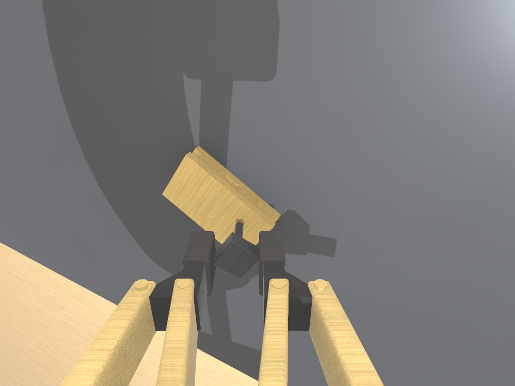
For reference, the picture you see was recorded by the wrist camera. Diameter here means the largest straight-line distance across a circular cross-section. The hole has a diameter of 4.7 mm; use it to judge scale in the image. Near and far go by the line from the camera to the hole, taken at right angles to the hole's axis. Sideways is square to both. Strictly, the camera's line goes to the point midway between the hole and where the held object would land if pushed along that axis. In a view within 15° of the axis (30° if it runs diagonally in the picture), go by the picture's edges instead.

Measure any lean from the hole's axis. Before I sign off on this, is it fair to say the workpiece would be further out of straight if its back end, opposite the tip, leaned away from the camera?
No
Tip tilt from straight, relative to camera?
13° away from the camera.
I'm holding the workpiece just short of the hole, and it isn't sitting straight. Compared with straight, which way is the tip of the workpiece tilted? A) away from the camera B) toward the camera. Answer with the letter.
A
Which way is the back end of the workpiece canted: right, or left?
It's canted right.
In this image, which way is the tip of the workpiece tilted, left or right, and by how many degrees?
Left, 17 degrees
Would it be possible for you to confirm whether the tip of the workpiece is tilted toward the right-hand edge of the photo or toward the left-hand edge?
It is tilted toward the left-hand edge.
